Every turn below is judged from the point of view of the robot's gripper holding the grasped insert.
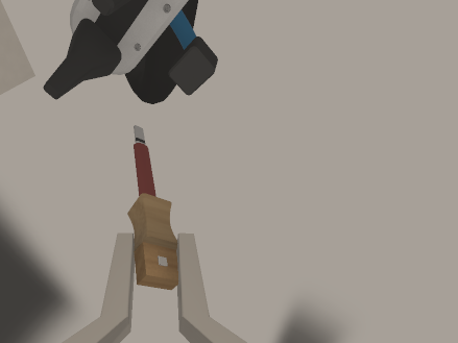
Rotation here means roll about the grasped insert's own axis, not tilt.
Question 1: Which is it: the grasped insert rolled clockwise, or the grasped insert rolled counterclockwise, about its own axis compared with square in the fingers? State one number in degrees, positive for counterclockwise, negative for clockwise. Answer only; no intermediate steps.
-29.8

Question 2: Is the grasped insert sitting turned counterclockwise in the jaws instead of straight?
No
